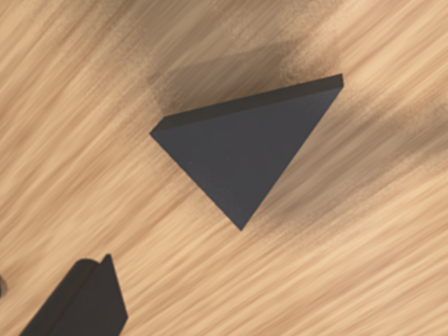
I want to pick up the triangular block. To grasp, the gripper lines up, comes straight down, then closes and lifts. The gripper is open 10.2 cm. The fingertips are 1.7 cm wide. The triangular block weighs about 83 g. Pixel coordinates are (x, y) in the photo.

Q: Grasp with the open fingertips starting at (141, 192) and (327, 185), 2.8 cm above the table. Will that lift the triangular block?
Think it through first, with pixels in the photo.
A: Way in: clear.
Between the pads: nothing. They close 0.2 cm short of it.
Answer: No.
